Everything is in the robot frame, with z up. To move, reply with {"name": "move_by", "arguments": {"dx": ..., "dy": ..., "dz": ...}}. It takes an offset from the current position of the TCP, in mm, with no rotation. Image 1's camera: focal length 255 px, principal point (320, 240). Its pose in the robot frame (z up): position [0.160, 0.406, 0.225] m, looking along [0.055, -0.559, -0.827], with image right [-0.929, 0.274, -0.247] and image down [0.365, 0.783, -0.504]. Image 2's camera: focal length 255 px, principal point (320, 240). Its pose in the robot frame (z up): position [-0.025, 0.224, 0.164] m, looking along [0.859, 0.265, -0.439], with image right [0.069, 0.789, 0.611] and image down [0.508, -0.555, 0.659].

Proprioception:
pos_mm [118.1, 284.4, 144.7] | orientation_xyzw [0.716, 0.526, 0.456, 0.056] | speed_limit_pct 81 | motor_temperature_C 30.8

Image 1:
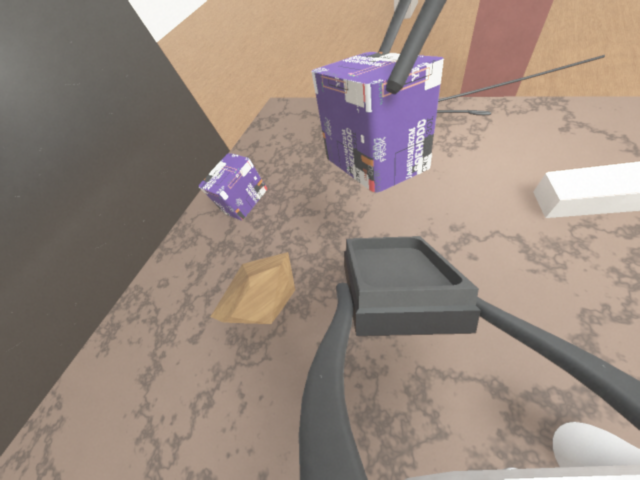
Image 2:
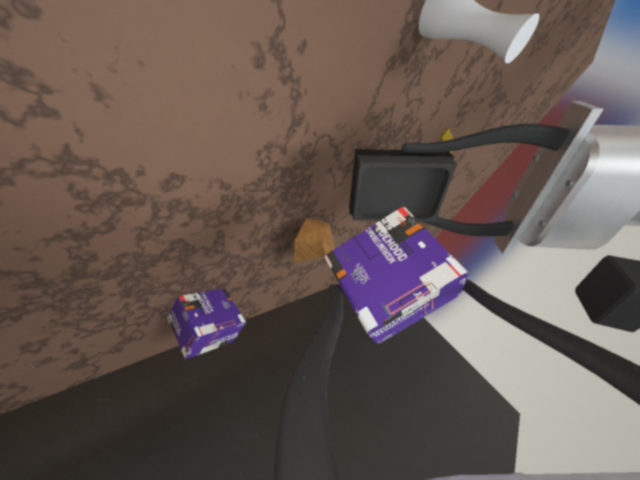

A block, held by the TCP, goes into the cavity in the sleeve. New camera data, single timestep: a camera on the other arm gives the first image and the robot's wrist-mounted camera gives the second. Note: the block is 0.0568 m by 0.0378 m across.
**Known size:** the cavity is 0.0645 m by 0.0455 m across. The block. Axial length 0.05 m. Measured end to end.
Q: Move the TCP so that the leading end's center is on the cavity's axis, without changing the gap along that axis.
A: {"name": "move_by", "arguments": {"dx": -5.8, "dy": 26.1, "dz": 16.9}}

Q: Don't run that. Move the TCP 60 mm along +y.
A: {"name": "move_by", "arguments": {"dx": 0.0, "dy": 60.0, "dz": 0.0}}
